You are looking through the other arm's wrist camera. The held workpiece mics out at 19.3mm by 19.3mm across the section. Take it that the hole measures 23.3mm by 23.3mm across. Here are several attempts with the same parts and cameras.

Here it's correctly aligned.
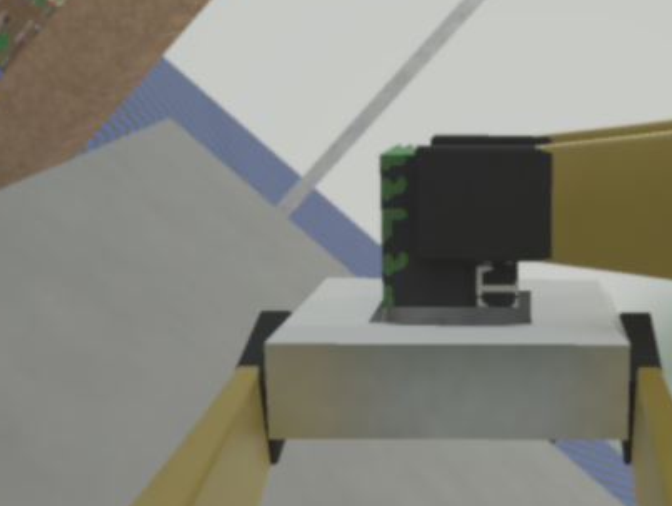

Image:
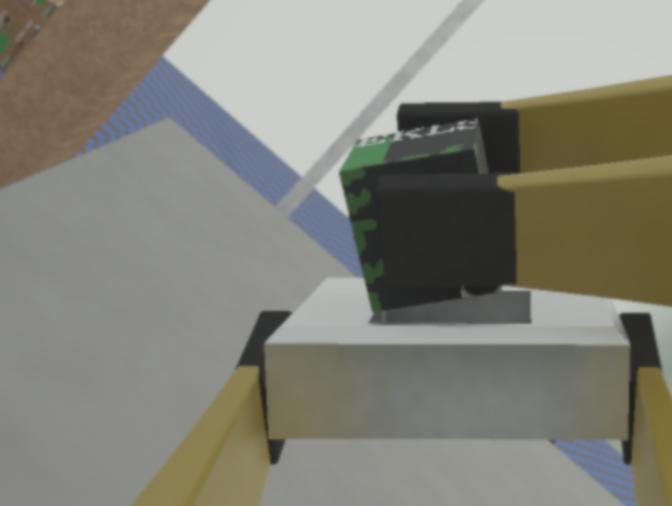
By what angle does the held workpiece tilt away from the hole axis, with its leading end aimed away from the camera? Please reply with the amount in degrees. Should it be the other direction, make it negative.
+9

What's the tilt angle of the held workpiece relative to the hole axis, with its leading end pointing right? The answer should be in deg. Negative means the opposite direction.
+10

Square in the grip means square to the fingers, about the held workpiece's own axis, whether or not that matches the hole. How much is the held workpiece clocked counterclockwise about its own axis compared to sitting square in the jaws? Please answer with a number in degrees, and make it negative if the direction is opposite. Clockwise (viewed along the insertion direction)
+2

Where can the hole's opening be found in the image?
[455, 305]

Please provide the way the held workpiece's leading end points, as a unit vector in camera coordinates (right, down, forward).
[0.16, 0.92, 0.36]

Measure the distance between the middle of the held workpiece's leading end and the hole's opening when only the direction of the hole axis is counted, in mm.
3 mm

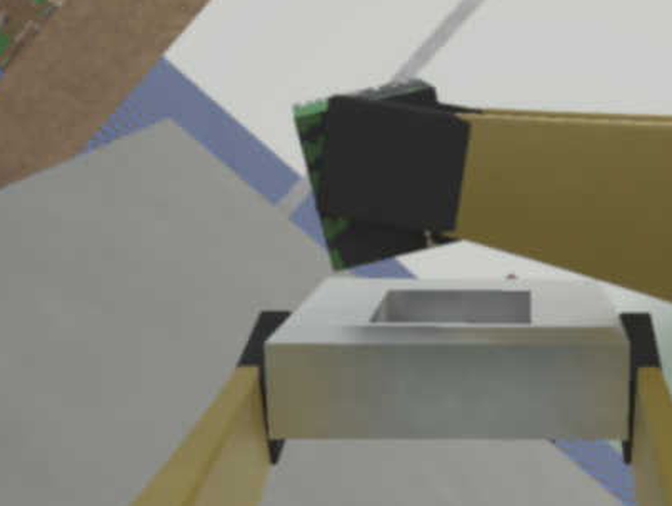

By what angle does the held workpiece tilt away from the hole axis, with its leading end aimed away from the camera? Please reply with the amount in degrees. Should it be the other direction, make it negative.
+5

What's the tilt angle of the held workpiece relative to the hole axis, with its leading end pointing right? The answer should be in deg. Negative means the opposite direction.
+12

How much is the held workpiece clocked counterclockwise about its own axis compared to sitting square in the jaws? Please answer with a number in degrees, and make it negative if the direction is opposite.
+11

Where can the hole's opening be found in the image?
[455, 305]

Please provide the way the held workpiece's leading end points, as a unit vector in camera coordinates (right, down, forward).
[0.19, 0.94, 0.30]

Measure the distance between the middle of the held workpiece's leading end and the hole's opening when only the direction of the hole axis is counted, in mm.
10 mm

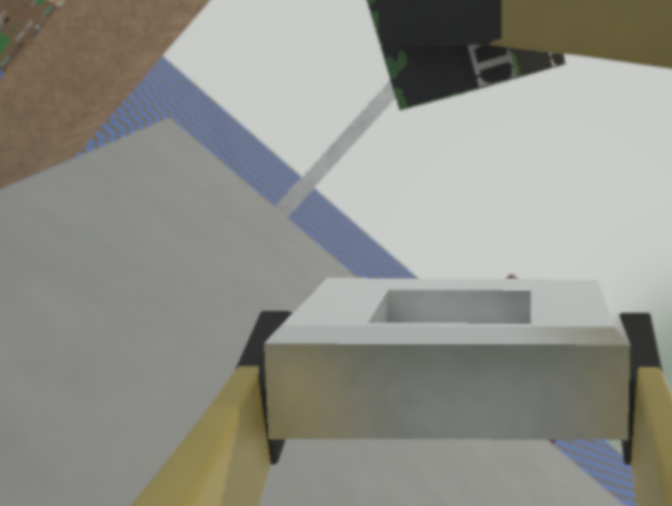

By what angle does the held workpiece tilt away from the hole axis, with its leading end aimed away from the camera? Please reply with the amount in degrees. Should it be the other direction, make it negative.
-2

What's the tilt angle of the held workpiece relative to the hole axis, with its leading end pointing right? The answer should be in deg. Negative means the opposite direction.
+16

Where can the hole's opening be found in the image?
[455, 305]

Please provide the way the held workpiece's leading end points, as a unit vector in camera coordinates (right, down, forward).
[0.27, 0.95, 0.18]

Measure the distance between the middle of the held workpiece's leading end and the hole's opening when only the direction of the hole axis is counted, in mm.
33 mm
